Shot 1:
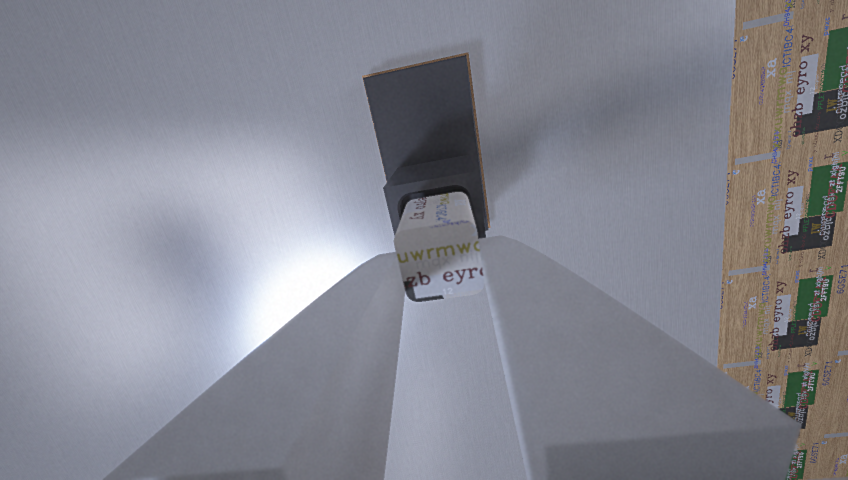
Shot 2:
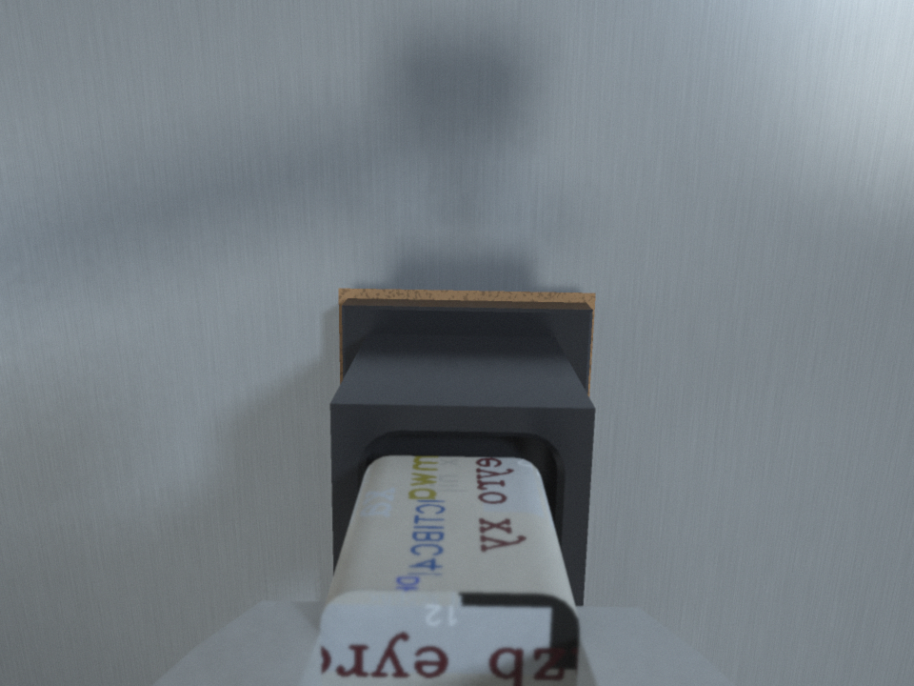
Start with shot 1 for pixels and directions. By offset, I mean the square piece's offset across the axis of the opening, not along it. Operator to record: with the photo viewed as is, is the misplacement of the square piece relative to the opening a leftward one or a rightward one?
Rightward

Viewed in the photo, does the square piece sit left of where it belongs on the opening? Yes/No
No

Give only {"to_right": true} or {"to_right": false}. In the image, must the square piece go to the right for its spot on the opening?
{"to_right": false}
